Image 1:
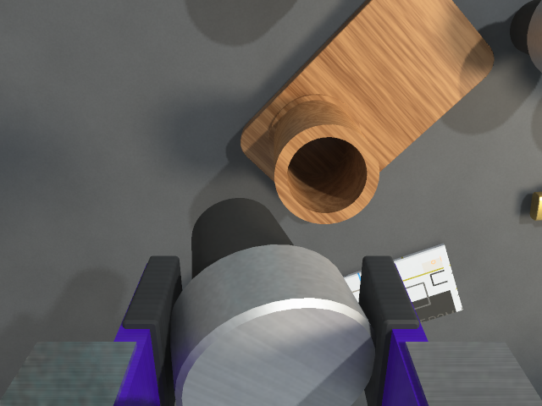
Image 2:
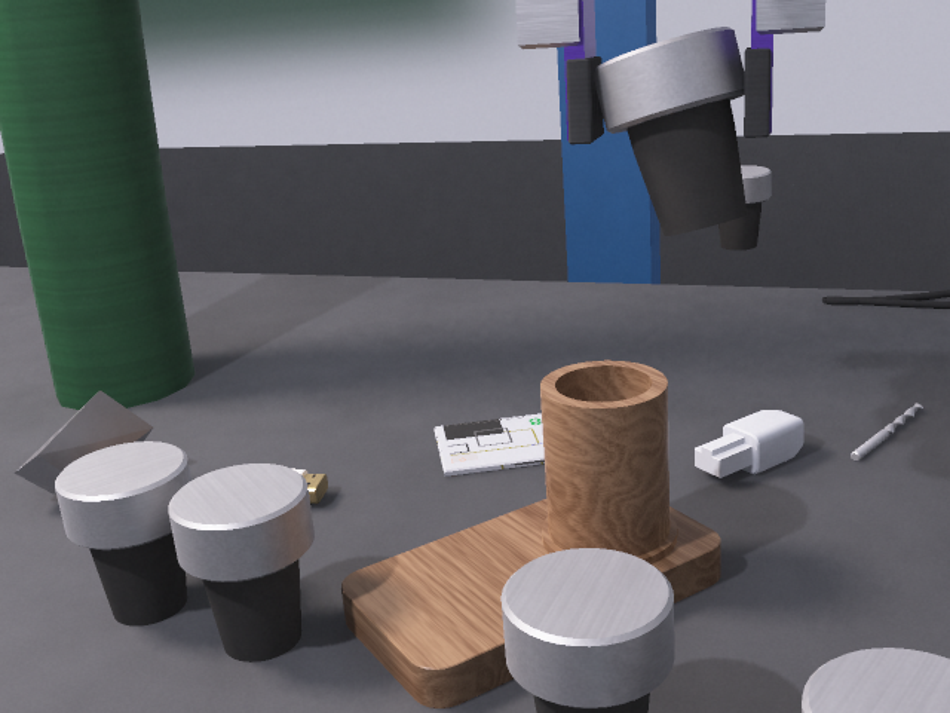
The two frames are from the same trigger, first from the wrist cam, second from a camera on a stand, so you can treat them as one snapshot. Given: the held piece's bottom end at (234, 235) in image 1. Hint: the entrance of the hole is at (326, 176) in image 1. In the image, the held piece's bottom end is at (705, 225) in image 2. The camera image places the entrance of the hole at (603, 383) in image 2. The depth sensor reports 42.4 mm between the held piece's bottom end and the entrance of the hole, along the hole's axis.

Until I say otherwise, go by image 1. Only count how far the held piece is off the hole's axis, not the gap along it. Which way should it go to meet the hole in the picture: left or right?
Right

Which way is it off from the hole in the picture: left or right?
Left

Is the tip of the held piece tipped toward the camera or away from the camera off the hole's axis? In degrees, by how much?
Toward, 10.9 degrees
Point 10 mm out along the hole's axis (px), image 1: (330, 186)
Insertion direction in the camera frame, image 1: [0.00, -0.37, 0.93]
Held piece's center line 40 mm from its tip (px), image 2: (665, 65)
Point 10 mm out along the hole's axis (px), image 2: (602, 347)
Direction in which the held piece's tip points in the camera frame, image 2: [0.27, 0.96, 0.12]
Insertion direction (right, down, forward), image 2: [0.08, 0.94, 0.34]
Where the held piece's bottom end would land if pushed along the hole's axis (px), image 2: (705, 384)
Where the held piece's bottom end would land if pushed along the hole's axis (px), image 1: (243, 178)

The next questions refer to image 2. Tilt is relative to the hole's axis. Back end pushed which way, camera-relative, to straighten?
Toward the camera.

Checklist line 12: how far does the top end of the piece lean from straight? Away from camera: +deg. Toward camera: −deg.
10.9°

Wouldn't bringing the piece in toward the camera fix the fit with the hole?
No

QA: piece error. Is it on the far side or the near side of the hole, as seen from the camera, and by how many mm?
Near side, 2 mm
